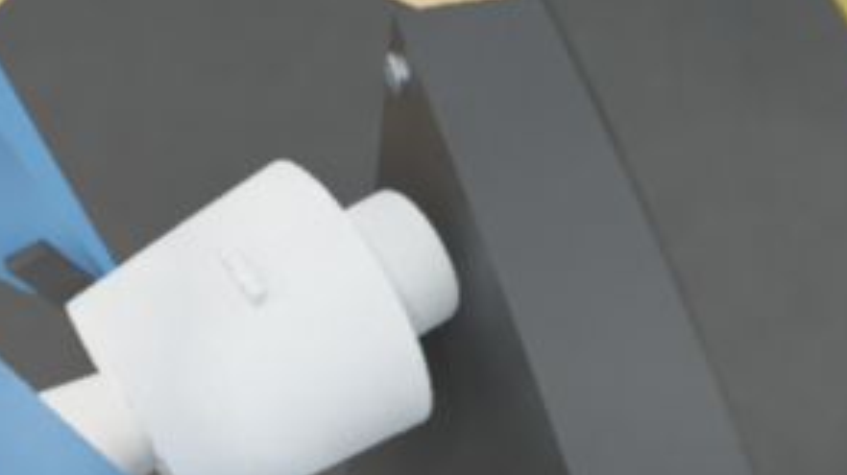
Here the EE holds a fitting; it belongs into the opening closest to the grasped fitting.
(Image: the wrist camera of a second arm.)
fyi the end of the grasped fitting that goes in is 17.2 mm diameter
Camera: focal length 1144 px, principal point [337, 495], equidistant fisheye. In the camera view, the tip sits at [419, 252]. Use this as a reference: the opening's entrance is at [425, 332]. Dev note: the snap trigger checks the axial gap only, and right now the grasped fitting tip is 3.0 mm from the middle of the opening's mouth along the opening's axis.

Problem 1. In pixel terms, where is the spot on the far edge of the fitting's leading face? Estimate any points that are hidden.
[400, 260]
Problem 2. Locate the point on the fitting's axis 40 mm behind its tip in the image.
[128, 420]
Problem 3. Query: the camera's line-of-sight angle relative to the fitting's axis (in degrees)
71°
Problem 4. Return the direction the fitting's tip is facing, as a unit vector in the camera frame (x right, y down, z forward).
[0.84, -0.52, 0.16]
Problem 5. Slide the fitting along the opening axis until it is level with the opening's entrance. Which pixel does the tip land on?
[442, 247]
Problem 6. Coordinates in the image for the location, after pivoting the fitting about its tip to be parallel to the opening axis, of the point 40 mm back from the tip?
[91, 327]
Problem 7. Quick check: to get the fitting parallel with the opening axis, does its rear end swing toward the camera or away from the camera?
Away
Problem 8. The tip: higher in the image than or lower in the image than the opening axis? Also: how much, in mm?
Higher, 10.3 mm
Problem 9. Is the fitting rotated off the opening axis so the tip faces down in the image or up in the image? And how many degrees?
Up, 17°
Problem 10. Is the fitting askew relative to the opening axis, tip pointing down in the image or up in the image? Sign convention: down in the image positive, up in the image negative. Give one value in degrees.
-17
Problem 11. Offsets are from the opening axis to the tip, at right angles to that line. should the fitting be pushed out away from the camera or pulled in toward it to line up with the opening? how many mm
pushed out away from the camera, 19.9 mm
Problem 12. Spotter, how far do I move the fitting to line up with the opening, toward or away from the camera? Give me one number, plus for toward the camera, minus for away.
-19.9 mm
